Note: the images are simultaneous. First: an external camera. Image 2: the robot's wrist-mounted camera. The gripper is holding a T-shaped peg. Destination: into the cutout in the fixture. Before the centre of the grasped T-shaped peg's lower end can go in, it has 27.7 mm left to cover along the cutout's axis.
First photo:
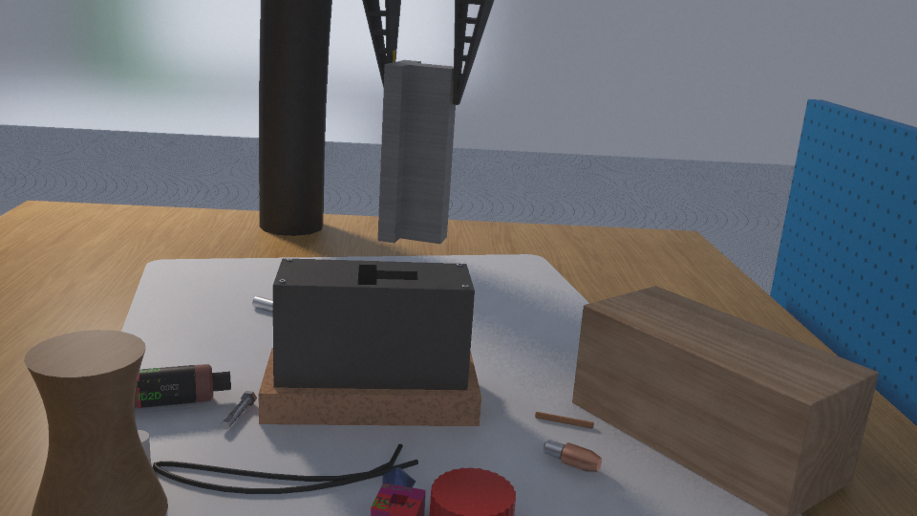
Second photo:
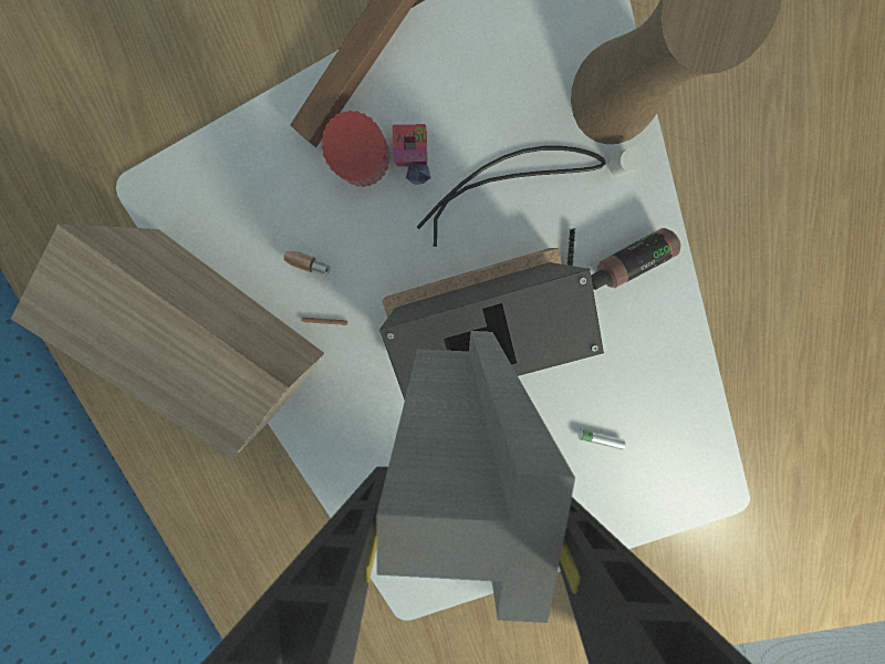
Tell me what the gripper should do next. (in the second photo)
Turn the T-shaped peg 19° counterclockwise, as seen from its rear end. Shift the T-shaped peg 17.1 mm right. Then guide it straight in.
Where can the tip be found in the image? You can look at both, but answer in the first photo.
(415, 236)
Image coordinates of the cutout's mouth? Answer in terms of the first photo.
(388, 274)
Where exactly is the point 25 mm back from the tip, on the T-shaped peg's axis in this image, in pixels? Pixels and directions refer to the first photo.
(417, 200)
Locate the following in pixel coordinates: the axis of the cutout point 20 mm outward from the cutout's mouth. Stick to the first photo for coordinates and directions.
(389, 246)
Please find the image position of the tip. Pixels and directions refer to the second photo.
(452, 364)
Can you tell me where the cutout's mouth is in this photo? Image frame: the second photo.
(478, 342)
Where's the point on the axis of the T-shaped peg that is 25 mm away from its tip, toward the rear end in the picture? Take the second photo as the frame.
(454, 383)
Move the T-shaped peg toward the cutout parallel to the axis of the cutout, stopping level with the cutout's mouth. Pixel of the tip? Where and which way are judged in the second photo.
(451, 349)
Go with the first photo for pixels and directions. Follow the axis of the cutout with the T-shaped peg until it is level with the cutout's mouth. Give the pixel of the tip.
(413, 276)
